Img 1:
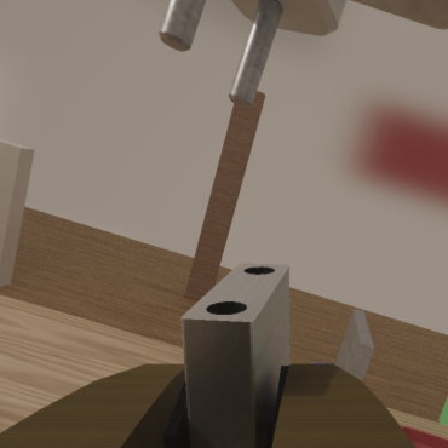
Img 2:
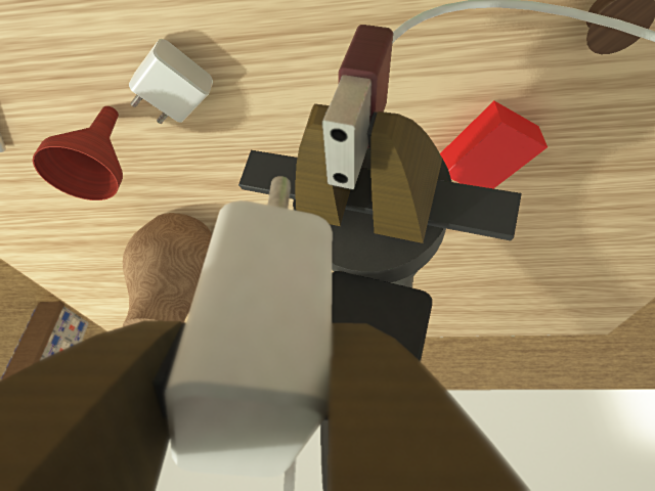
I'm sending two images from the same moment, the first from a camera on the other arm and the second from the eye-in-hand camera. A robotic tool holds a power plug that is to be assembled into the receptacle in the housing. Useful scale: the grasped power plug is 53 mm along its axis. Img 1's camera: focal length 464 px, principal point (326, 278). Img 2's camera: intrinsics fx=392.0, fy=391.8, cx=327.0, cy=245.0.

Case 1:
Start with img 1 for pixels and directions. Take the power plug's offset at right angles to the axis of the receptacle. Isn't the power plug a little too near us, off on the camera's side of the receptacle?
No

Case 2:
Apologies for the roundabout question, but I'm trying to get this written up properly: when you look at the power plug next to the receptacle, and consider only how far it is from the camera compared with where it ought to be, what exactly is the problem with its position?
It's too far from the camera

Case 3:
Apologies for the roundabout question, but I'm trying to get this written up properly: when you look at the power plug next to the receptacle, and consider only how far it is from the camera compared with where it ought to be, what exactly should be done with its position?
Move it closer to the camera

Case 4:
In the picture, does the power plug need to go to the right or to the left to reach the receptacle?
It needs to go to the right.

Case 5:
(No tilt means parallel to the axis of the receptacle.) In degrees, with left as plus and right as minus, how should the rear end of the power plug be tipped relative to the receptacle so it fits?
+20°

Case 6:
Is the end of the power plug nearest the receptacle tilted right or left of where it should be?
left

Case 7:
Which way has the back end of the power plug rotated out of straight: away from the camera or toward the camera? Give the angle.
Away from the camera, 9°
